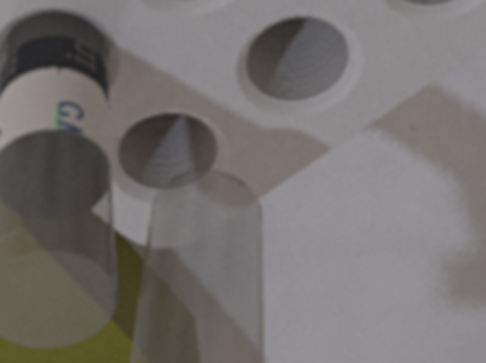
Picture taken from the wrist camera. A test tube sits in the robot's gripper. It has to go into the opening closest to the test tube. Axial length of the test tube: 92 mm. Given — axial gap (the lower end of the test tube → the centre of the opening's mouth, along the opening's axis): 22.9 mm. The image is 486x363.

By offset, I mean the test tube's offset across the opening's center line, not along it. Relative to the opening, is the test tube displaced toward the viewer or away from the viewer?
Toward the viewer
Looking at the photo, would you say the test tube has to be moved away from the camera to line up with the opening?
Yes
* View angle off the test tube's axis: 39°
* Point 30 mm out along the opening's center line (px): (183, 289)
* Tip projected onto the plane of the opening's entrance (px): (193, 118)
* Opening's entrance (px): (168, 159)
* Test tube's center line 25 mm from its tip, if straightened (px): (226, 343)
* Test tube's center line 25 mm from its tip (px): (199, 330)
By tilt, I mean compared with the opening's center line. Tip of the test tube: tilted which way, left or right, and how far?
8° to the right
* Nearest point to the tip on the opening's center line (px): (179, 255)
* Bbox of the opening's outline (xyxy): [118, 119, 219, 196]
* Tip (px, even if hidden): (206, 212)
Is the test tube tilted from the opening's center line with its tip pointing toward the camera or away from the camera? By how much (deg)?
Away, 7°
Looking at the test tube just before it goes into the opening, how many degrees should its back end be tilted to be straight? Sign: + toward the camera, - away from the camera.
-7°
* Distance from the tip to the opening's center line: 10.1 mm
